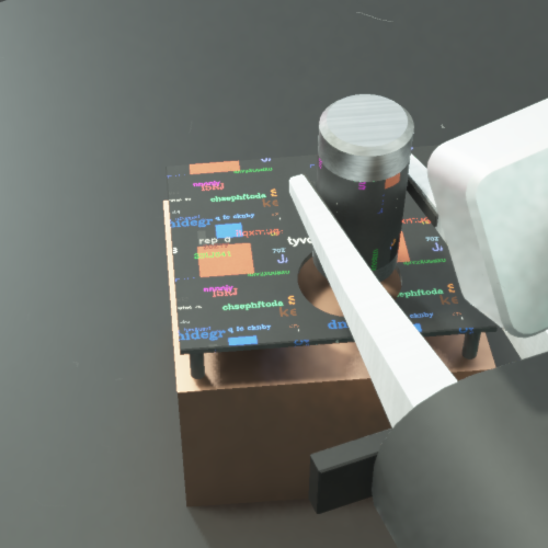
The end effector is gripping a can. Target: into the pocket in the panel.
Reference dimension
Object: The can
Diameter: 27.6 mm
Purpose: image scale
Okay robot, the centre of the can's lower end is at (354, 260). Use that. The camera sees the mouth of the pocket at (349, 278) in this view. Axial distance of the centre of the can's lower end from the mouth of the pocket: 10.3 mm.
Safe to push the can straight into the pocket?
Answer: Yes. It's lined up and straight, so guide it straight in.
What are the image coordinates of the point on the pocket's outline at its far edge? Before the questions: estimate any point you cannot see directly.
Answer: (352, 242)
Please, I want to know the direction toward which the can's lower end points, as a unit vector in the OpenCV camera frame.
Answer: [0.07, 0.68, 0.73]
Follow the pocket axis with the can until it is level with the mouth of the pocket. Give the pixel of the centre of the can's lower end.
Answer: (352, 281)
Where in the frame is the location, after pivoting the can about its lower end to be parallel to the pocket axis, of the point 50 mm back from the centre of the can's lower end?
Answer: (363, 144)
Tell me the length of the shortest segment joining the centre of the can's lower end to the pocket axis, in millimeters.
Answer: 1.8 mm
